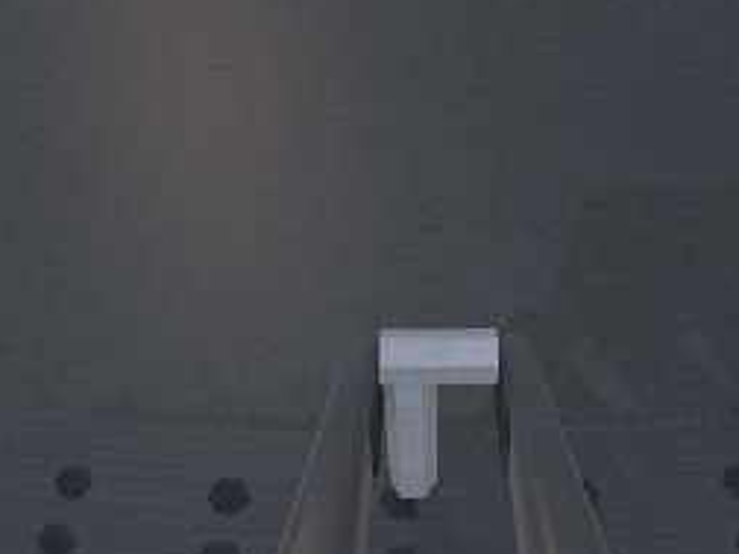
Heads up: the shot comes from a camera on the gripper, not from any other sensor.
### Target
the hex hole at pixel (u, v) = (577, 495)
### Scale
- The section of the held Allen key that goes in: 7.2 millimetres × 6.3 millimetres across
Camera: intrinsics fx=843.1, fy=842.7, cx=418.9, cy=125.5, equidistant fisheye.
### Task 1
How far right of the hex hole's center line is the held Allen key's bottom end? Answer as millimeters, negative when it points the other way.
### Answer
-26.0
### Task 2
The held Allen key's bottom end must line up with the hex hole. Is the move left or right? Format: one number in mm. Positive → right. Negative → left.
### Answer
26.0
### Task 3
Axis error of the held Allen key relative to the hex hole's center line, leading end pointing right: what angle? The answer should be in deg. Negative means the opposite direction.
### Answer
-1
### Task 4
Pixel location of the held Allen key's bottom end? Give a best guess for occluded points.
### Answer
x=413, y=483
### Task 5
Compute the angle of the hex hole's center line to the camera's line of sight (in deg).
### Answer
31 degrees
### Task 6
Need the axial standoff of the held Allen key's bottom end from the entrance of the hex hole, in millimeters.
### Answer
1.4 mm
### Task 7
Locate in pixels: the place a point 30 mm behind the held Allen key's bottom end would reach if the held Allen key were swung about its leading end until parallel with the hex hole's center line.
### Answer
x=407, y=365
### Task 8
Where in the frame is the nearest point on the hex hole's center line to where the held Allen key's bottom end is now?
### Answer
x=578, y=491
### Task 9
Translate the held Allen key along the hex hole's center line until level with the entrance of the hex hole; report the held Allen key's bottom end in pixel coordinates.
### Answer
x=413, y=487
